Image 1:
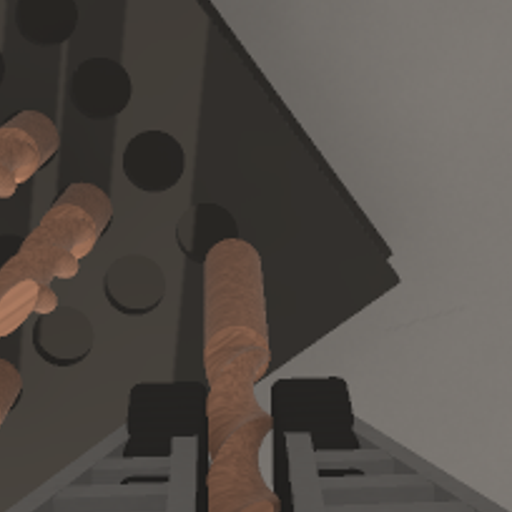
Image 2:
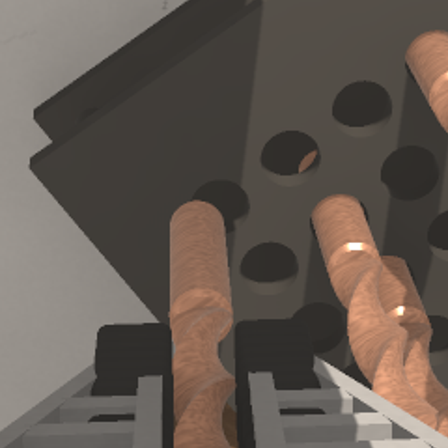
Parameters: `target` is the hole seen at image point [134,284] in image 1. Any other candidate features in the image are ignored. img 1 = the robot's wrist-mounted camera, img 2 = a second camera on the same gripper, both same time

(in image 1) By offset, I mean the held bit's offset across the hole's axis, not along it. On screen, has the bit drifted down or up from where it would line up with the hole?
Up
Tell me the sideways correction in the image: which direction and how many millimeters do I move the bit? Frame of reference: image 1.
Left, 11.7 mm
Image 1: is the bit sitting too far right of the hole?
yes
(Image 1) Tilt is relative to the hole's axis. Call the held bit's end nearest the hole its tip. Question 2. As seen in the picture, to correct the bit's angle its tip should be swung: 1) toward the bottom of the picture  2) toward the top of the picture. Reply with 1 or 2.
1
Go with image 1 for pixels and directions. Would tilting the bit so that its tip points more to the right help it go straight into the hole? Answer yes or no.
yes
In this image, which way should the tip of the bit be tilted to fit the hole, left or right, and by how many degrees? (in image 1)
Right, 3 degrees
